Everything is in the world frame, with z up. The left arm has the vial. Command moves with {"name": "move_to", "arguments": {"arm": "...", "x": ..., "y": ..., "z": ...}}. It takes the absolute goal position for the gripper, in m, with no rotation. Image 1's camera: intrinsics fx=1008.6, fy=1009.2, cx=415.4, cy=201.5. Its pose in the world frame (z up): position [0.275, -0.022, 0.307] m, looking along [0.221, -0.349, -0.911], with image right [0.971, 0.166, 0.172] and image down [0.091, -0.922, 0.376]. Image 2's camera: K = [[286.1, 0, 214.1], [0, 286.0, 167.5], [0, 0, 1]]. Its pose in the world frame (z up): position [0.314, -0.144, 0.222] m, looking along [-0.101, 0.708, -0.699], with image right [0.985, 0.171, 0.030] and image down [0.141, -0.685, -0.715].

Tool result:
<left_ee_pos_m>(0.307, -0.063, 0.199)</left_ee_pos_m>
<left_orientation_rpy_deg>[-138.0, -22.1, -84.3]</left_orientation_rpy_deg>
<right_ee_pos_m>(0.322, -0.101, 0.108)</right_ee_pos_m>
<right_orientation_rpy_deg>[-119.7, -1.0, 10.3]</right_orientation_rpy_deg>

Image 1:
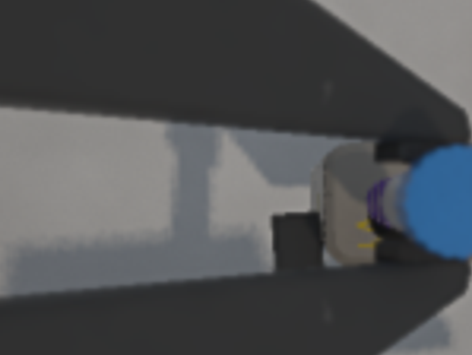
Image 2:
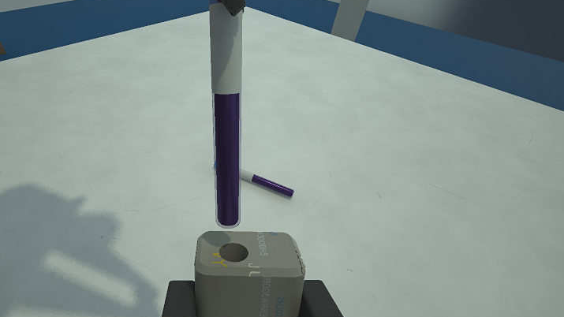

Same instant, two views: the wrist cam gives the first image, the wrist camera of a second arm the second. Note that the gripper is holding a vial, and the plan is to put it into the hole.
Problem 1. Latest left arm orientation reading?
[-138.0, -22.1, -84.3]
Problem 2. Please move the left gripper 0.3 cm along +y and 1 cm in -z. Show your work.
Now at (0.307, -0.063, 0.199)
Move by (0.000, 0.003, -0.010)
x: 0.307 + 0.000 = 0.307
y: -0.063 + 0.003 = -0.060
z: 0.199 - 0.010 = 0.189
Answer: {"name": "move_to", "arguments": {"arm": "left", "x": 0.307, "y": -0.060, "z": 0.189}}
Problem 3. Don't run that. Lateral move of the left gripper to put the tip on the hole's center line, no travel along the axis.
{"name": "move_to", "arguments": {"arm": "left", "x": 0.309, "y": -0.065, "z": 0.200}}
